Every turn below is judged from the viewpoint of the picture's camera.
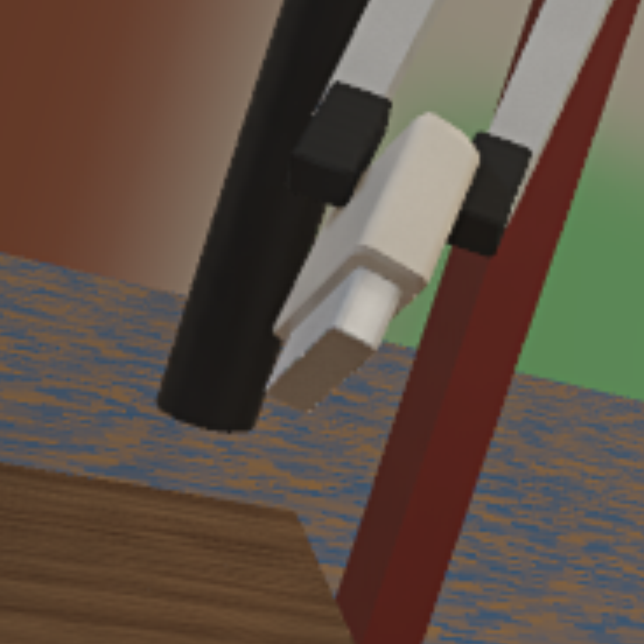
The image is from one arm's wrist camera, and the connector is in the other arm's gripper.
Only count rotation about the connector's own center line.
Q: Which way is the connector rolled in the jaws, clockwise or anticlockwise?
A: clockwise
